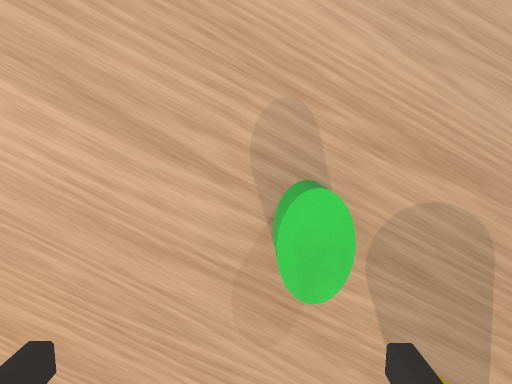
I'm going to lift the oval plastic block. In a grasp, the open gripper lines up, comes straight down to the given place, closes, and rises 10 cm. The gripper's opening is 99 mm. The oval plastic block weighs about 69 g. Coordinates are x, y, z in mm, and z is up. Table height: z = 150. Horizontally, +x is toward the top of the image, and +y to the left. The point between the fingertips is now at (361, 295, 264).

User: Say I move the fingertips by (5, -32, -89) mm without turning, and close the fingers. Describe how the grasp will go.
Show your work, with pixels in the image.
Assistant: Open fingertips: (206, 247) and (382, 248)
Their height above the table: 26 mm
Way in: clear.
The fingers overlap it by 12 mm from their tips.
Width at the pads: 41 mm
Once gripped, the pads press on it head-on.
Weight: about 69 g
Center of mass: (310, 237), 4 mm horizontally from the middle of where it's gripped
The pads can hold that.
Answer: It's held firmly, and lifts cleanly.
